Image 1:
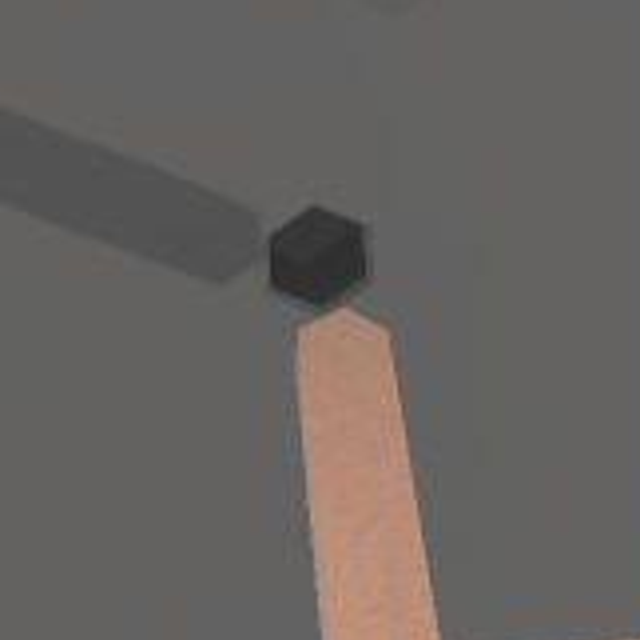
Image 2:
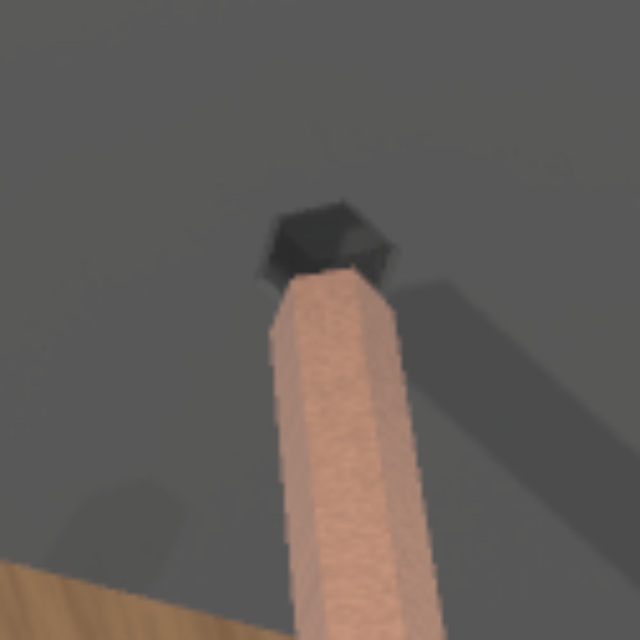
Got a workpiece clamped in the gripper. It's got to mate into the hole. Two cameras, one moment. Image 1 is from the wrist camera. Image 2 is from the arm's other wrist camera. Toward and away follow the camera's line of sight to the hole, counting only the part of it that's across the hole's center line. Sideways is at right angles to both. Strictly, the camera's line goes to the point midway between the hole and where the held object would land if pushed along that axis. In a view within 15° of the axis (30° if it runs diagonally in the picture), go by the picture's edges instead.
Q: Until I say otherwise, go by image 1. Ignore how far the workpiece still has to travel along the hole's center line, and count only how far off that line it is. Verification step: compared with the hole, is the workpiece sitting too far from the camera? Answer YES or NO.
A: YES

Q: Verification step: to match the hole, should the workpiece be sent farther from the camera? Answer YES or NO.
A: NO

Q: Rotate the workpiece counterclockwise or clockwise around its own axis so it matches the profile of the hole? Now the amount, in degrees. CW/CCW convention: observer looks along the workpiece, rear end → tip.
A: 5° counterclockwise

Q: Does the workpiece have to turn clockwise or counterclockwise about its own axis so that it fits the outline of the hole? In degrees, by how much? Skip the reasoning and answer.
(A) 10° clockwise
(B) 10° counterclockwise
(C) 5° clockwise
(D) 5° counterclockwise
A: D
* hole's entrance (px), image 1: [318, 259]
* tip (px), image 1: [341, 351]
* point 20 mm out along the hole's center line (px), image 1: [377, 417]
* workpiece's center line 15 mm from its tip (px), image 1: [359, 487]
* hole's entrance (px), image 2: [326, 266]
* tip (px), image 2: [330, 316]
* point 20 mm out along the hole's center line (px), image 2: [306, 471]
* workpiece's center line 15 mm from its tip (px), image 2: [351, 483]
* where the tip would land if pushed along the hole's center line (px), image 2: [338, 236]
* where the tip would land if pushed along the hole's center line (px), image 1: [318, 287]
